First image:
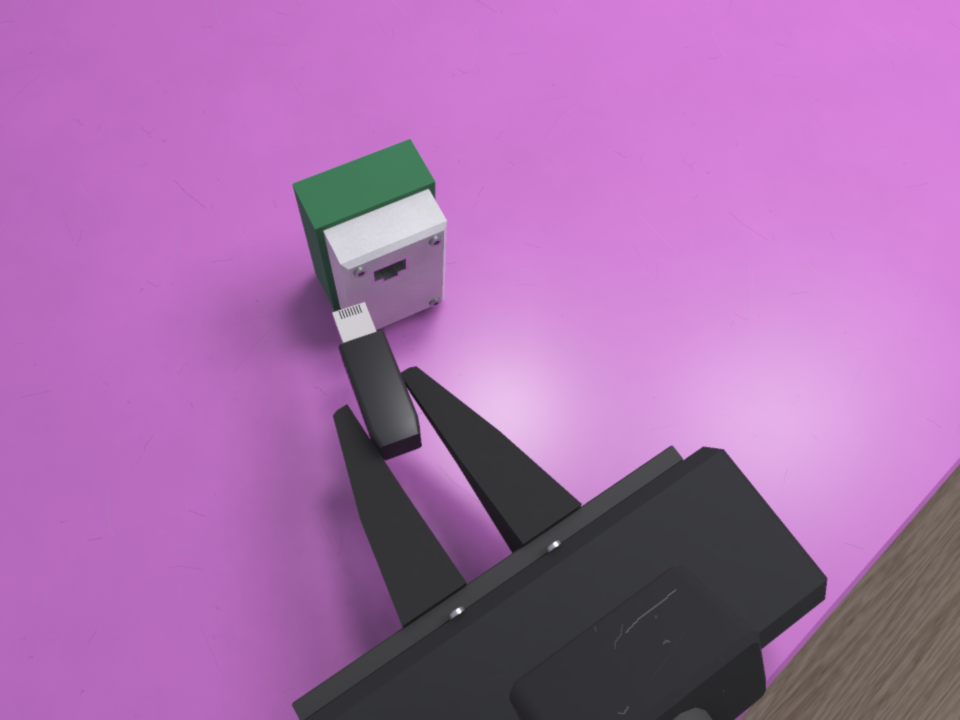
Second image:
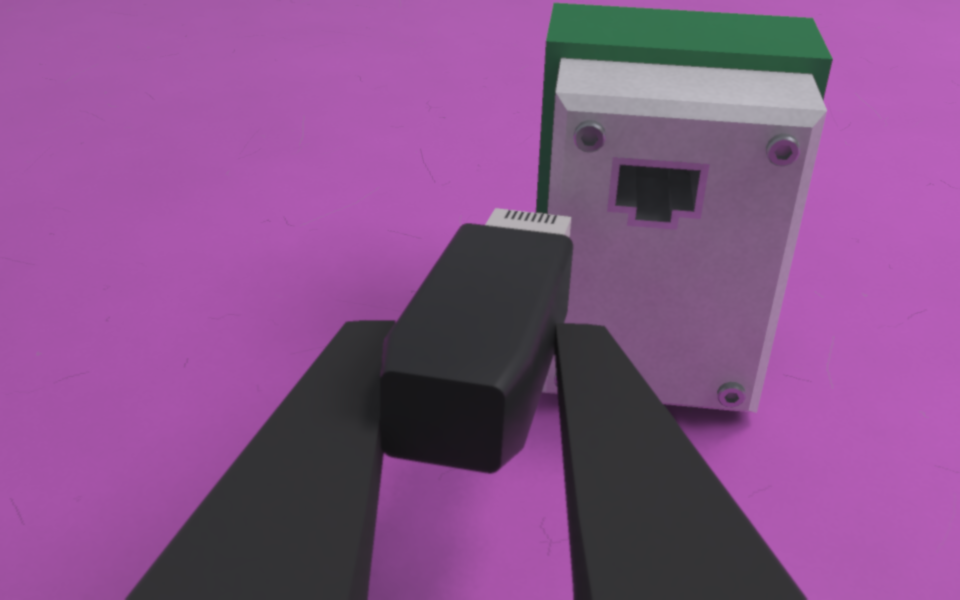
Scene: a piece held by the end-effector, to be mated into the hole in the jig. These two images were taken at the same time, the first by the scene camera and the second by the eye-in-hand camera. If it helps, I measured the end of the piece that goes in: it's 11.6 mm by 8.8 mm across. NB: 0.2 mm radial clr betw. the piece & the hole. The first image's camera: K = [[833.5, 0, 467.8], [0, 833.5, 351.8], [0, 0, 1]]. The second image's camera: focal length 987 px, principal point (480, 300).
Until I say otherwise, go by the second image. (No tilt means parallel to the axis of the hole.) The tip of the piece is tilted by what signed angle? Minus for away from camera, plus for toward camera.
-9°
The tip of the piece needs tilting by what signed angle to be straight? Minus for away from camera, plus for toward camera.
+9°
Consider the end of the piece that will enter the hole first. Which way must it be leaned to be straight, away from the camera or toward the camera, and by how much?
Toward the camera, 9°
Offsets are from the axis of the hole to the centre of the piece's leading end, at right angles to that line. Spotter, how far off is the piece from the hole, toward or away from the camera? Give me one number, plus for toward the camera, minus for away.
-5.4 mm
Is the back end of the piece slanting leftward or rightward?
It slants leftward.
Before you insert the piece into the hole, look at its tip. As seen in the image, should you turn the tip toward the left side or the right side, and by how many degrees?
The left side, 5 degrees
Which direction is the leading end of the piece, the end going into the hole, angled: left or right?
right
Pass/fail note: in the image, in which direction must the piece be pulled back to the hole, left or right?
Right
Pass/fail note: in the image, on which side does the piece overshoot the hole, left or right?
Left
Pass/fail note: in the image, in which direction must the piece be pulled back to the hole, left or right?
Right
